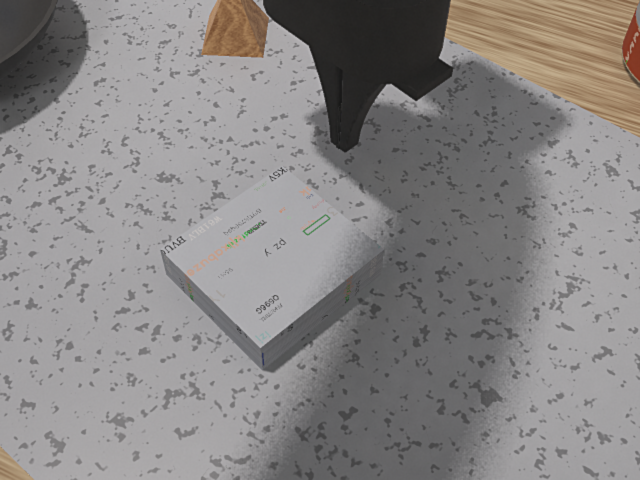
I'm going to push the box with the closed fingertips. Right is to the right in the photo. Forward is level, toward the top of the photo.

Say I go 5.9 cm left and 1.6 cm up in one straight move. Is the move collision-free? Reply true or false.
true
